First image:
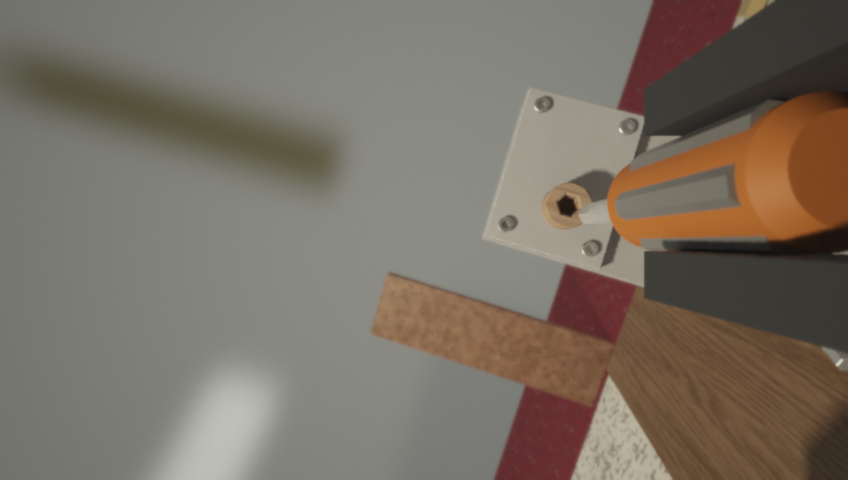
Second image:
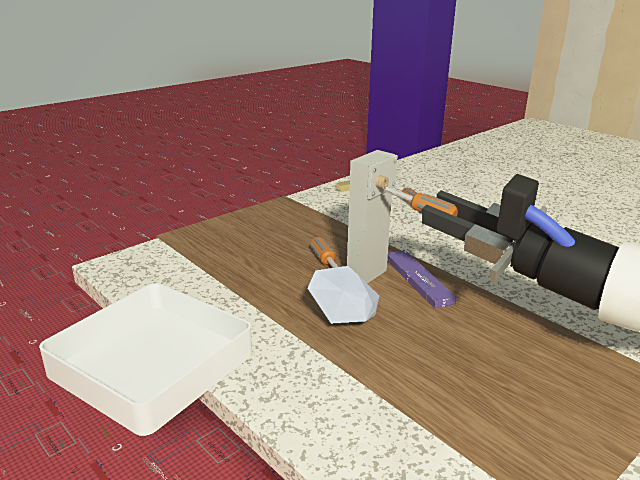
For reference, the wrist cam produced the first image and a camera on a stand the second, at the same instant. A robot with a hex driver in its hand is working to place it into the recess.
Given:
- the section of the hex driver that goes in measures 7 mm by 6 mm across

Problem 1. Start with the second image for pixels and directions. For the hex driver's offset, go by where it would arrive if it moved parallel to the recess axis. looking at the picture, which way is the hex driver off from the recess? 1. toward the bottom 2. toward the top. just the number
1
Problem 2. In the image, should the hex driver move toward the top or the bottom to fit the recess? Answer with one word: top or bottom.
top
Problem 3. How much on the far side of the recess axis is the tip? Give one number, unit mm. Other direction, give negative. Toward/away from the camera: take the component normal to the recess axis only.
1.0
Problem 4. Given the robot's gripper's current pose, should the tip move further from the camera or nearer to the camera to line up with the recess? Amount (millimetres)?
Nearer, 1.0 mm
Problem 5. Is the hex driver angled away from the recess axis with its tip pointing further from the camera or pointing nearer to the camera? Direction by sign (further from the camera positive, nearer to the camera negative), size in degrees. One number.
-3
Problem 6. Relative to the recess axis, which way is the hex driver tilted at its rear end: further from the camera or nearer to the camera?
Further
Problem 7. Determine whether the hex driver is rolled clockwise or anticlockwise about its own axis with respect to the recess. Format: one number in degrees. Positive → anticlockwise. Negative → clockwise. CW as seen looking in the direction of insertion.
17
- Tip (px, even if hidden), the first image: (588, 214)
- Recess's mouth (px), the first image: (569, 205)
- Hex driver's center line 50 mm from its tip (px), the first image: (673, 199)
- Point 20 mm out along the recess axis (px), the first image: (584, 197)
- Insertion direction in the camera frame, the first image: [0.10, 0.03, 0.99]
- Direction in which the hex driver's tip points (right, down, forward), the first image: [0.01, 0.01, 1.00]
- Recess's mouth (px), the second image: (385, 183)
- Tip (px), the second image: (386, 189)
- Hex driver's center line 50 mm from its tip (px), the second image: (423, 203)
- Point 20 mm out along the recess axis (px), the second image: (400, 187)
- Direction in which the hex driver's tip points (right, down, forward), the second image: [-0.77, -0.37, 0.52]
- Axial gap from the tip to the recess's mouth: 2.6 mm
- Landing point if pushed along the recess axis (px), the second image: (384, 188)
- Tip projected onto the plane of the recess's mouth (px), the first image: (586, 215)
